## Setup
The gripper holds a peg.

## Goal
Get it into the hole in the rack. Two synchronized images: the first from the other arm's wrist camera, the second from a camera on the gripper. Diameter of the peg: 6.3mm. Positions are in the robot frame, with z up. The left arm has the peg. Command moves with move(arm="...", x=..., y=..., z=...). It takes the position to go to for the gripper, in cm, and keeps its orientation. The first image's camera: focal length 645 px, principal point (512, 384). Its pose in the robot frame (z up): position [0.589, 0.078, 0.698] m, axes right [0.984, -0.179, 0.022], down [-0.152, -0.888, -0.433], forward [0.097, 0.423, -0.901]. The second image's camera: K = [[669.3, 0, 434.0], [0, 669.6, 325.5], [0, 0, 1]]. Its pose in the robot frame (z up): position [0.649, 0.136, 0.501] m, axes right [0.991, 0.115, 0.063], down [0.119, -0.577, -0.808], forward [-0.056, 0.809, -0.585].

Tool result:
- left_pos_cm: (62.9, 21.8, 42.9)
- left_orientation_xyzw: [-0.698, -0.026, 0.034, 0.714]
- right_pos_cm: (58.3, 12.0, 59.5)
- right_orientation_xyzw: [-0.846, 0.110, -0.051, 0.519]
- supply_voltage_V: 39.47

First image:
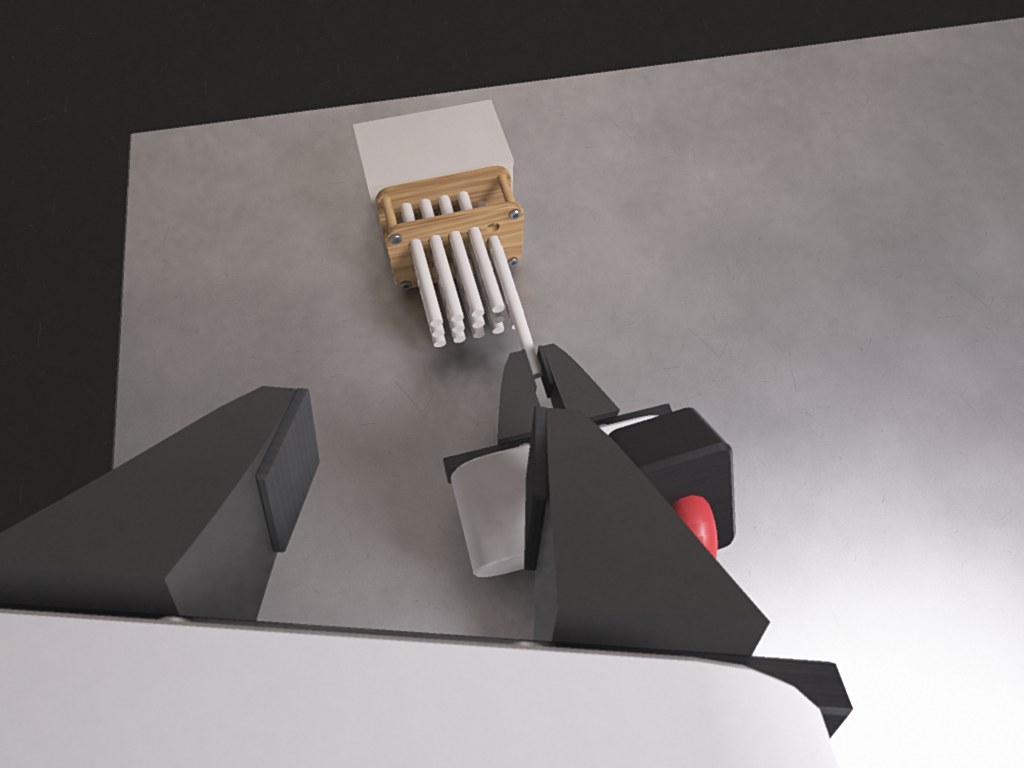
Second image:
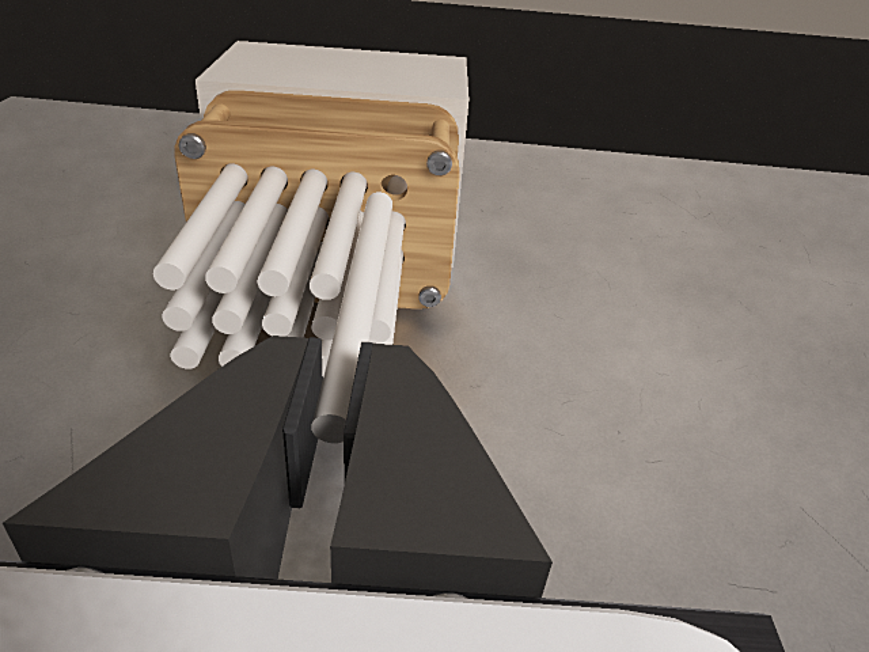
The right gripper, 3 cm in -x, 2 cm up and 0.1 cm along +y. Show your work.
Now at (58.3, 12.0, 59.5)
Move by (-3.0, 0.1, 2.0)
x: 58.3 - 3.0 = 55.3
y: 12.0 + 0.1 = 12.1
z: 59.5 + 2.0 = 61.5
So: move(arm="right", x=55.3, y=12.1, z=61.5)
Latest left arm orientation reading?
[-0.698, -0.026, 0.034, 0.714]
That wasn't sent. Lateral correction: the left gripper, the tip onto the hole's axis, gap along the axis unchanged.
move(arm="left", x=63.1, y=21.8, z=42.6)
